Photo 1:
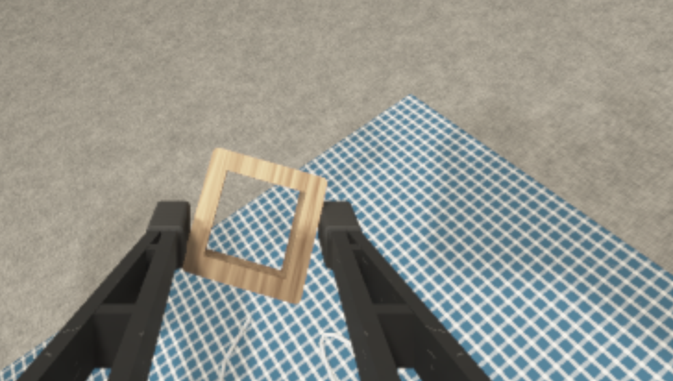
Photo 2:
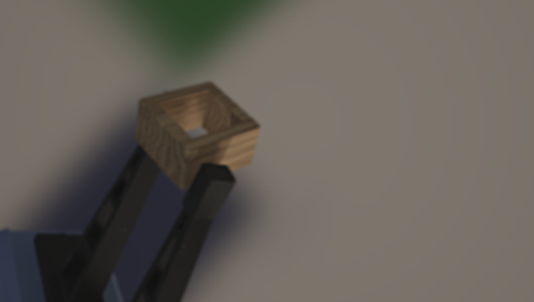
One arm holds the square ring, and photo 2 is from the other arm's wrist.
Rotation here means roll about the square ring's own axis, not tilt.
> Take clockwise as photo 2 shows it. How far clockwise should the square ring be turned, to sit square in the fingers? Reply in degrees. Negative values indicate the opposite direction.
+15

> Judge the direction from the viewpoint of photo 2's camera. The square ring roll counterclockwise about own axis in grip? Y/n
Yes

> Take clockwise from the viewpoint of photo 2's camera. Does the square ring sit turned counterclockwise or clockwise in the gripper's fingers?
Counterclockwise

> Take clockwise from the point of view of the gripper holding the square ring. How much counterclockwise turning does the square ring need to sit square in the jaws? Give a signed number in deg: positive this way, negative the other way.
+15

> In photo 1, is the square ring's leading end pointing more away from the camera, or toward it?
Away
